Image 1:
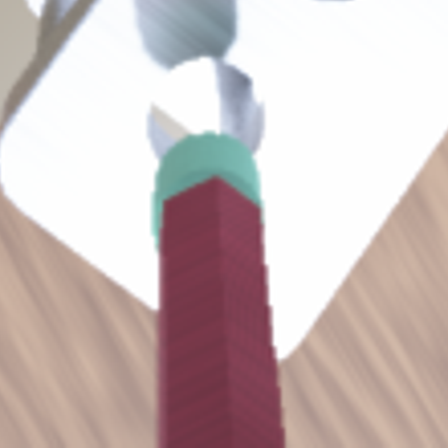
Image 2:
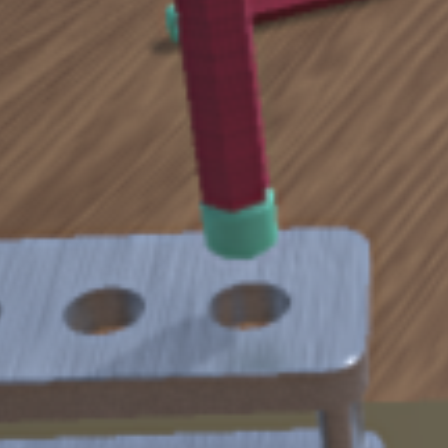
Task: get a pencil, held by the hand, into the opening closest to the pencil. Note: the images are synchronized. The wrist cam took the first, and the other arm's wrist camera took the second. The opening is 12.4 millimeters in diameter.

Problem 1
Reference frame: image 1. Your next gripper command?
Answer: It's lined up and straight, so push it straight in.

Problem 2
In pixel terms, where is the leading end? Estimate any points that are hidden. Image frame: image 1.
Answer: (206, 182)

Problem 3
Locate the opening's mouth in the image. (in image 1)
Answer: (206, 122)

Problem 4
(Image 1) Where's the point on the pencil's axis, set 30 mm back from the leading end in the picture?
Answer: (216, 389)

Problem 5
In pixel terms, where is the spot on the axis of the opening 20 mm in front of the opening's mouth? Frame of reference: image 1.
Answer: (212, 237)

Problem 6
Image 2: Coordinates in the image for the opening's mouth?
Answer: (249, 305)

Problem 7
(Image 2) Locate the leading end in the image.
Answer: (242, 244)

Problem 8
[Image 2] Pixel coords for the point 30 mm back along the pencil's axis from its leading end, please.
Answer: (218, 56)

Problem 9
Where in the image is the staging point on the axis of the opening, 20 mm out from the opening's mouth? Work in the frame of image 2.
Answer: (234, 189)

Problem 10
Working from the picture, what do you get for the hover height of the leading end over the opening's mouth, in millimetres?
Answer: 11.0 mm

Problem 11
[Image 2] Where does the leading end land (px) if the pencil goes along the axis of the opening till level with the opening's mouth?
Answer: (250, 306)

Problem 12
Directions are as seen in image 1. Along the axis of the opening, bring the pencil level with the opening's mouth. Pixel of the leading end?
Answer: (203, 122)
